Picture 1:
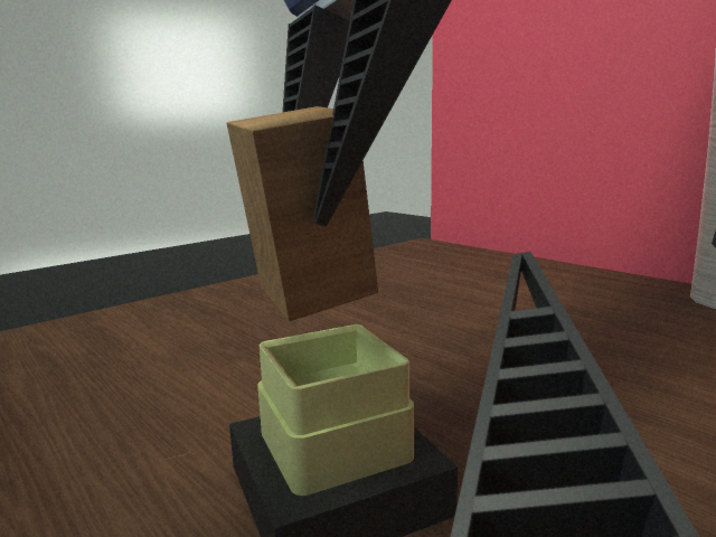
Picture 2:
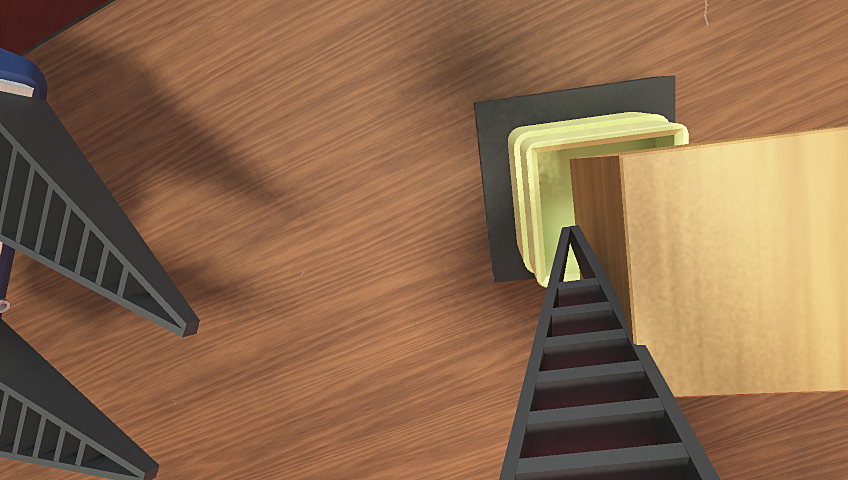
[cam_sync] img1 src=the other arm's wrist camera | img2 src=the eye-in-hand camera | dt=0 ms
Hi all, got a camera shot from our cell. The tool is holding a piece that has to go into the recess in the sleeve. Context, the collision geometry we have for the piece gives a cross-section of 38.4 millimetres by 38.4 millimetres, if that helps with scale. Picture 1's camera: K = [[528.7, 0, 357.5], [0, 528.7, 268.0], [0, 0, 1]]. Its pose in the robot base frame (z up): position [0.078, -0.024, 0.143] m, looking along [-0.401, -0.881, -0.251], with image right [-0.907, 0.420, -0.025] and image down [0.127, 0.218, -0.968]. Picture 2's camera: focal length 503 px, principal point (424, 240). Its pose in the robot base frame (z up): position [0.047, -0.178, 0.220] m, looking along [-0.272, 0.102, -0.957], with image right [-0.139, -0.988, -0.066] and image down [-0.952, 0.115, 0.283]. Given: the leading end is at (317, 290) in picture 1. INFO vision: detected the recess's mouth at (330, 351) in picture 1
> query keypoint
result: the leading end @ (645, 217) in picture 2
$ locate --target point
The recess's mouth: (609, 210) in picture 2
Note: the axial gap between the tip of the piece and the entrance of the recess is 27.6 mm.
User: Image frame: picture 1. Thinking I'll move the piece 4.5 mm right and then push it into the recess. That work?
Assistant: No. Swing the piece's back end 6° right and 8° farther from the camera, pivoting on its leading end. Then make that move, and slide it straight in.
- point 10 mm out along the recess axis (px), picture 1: (329, 330)
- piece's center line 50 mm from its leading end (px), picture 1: (298, 174)
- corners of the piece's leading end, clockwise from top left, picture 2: (570, 160), (713, 142), (720, 276), (582, 287)
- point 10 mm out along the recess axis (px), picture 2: (618, 217)
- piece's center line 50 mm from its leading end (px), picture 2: (712, 246)
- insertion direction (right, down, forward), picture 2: [0.07, -0.28, 0.96]
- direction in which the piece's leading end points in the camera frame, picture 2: [0.18, -0.15, 0.97]
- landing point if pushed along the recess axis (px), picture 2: (615, 198)
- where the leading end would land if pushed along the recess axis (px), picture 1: (320, 351)

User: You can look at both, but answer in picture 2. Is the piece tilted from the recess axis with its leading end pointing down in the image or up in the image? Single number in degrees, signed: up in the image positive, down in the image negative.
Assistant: -8
